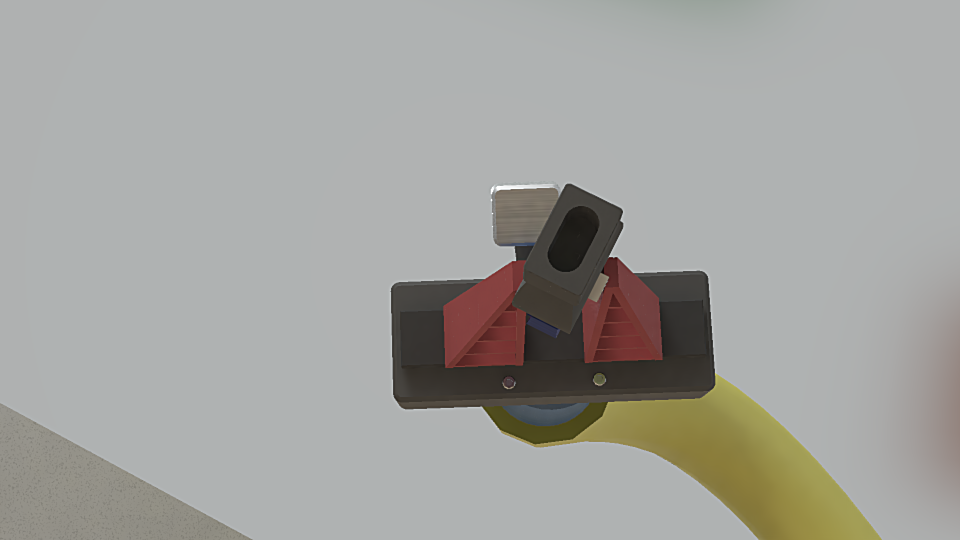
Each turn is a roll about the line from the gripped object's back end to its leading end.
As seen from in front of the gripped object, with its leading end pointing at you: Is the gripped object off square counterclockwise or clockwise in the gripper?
Clockwise
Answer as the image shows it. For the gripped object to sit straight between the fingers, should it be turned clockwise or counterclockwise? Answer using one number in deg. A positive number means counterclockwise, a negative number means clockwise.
29
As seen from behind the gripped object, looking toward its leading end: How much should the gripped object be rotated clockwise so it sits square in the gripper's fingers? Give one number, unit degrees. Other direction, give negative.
29
